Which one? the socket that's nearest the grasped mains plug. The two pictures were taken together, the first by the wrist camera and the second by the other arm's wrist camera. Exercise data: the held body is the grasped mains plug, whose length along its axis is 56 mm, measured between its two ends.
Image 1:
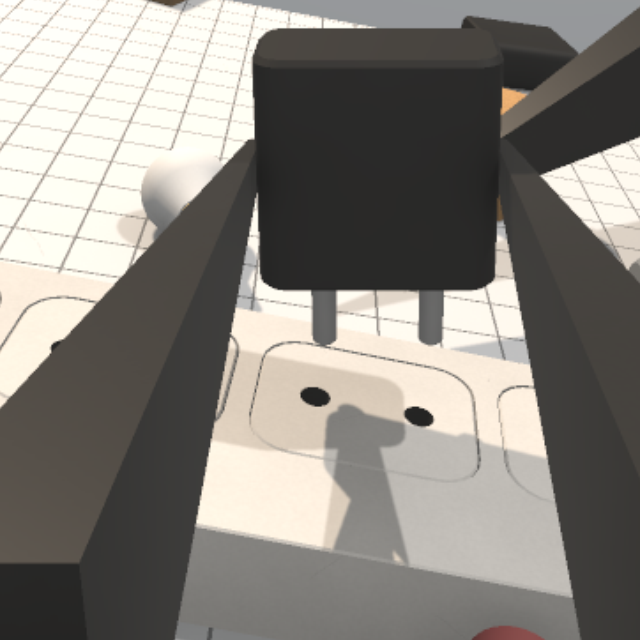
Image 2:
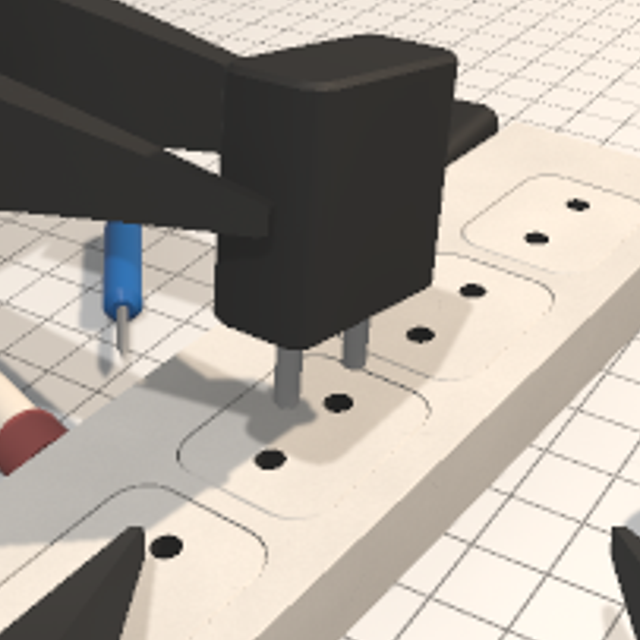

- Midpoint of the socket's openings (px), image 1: (367, 406)
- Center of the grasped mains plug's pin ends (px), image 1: (377, 340)
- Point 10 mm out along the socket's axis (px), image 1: (378, 359)
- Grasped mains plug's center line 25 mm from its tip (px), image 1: (377, 214)
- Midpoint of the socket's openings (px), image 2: (305, 430)
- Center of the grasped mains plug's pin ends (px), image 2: (320, 384)
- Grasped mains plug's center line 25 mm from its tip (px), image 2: (332, 245)
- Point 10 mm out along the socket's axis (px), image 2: (301, 384)
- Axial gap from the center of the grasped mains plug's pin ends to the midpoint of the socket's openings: 11.4 mm
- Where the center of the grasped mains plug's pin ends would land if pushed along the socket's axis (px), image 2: (324, 436)
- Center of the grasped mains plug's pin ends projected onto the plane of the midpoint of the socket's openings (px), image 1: (365, 392)

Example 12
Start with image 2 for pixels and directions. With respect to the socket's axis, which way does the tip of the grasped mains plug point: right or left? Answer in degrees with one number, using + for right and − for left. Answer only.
-7

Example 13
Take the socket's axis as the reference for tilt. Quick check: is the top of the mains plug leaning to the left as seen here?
No.

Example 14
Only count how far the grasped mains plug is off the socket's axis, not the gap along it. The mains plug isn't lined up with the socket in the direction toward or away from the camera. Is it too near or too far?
Too near

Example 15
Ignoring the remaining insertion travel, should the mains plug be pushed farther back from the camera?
Yes.

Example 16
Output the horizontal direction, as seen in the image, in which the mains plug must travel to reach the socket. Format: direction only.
left

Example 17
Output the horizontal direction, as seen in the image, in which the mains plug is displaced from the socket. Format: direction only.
right

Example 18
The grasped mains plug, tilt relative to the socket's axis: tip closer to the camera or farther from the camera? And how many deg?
9 degrees closer
